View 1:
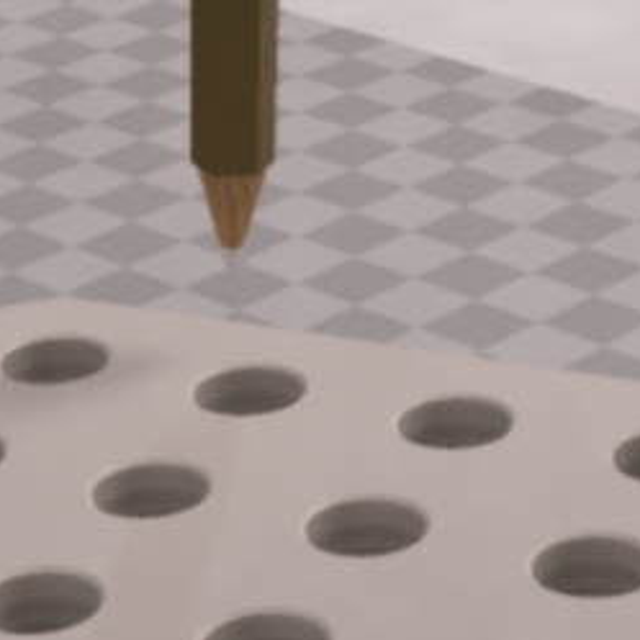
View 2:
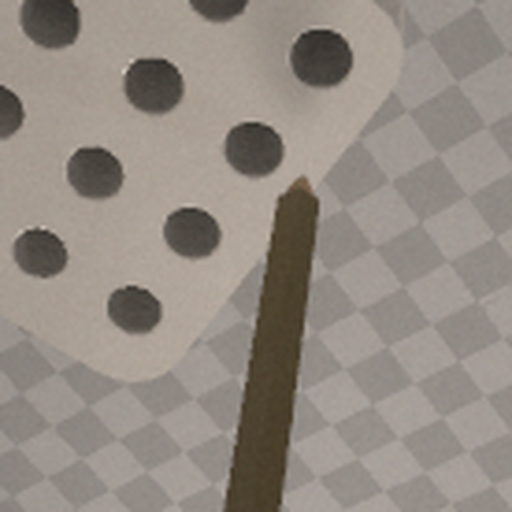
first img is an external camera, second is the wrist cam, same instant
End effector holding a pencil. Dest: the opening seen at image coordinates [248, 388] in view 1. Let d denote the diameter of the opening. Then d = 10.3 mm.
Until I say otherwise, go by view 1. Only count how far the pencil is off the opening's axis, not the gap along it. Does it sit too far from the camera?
Yes.

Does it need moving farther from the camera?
No.

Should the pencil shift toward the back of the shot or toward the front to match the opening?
Toward the front

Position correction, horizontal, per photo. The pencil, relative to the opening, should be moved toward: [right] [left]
Right

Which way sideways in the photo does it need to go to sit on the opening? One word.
right

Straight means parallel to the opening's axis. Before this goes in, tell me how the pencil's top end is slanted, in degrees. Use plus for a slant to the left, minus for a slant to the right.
-4.3°

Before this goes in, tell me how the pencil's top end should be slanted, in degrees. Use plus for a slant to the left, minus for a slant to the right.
+4.3°

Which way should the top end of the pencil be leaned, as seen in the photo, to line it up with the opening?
Left
